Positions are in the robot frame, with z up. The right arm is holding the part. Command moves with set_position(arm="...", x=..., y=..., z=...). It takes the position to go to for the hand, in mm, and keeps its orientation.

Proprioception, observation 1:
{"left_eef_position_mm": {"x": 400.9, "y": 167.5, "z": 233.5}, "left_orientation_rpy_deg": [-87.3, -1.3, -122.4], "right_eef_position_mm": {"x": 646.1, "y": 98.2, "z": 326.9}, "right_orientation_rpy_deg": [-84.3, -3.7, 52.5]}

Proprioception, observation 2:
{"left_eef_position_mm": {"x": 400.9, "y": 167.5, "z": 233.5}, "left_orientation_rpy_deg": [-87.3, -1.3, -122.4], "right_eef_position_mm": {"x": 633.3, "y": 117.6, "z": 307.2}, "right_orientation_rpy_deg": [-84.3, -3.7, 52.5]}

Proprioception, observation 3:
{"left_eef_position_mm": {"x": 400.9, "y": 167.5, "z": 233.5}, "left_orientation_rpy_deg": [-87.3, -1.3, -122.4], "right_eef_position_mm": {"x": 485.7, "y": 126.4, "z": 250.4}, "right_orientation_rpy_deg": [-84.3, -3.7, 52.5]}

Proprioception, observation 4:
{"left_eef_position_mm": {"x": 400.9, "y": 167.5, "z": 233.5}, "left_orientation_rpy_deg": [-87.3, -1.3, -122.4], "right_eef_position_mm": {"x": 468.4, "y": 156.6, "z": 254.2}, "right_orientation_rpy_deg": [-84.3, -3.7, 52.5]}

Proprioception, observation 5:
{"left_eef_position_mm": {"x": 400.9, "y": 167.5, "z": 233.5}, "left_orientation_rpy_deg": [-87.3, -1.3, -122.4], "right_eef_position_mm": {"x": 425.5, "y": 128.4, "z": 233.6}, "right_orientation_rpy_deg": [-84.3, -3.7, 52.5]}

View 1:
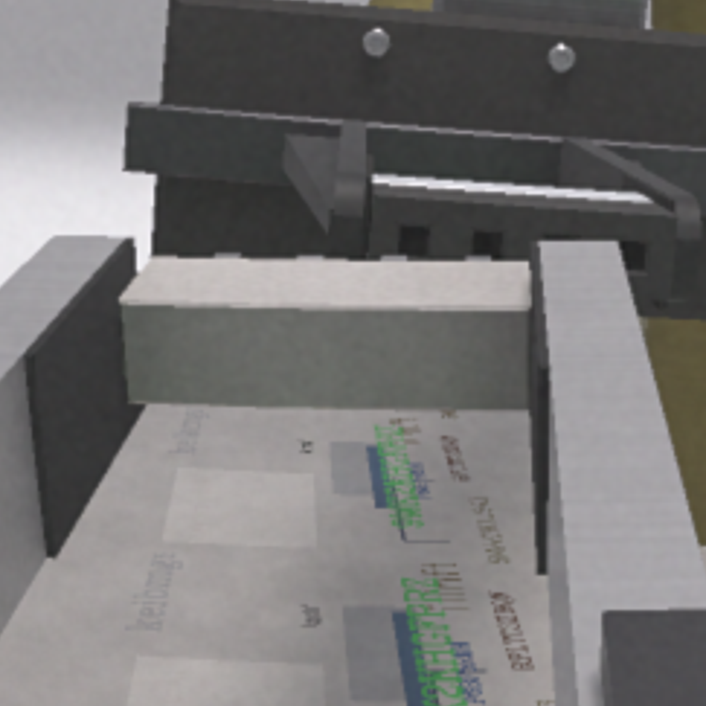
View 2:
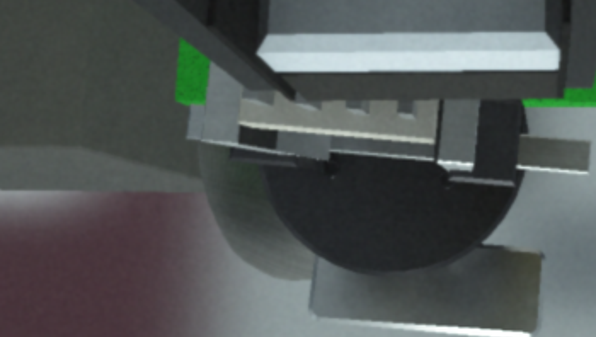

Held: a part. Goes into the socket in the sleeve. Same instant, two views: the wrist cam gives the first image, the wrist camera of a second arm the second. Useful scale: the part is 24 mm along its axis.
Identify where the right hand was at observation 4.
{"x": 468.4, "y": 156.6, "z": 254.2}
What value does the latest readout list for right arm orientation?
[-84.3, -3.7, 52.5]
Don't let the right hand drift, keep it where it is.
set_position(arm="right", x=425.5, y=128.4, z=233.6)
